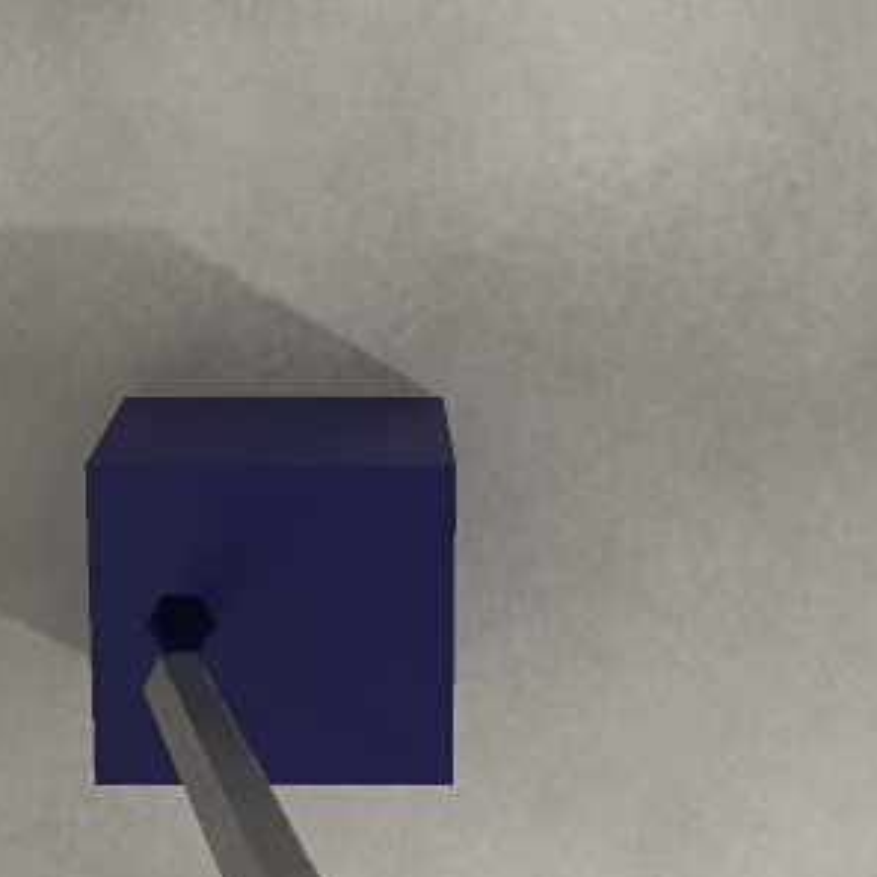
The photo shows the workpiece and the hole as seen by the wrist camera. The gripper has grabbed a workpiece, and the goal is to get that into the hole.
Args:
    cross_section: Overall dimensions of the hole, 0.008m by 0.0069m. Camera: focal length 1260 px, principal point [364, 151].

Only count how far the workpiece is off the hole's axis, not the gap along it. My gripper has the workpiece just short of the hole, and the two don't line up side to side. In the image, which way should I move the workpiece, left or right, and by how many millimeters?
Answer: Left, 1.2 mm
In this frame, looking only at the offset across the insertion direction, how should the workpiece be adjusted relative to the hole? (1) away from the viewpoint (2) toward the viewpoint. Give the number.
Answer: 2
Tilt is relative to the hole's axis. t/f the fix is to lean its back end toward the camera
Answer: false
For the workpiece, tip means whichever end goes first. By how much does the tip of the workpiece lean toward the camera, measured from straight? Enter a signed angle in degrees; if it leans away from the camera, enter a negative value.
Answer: -12°
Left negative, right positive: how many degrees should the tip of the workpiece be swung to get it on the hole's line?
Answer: 17°
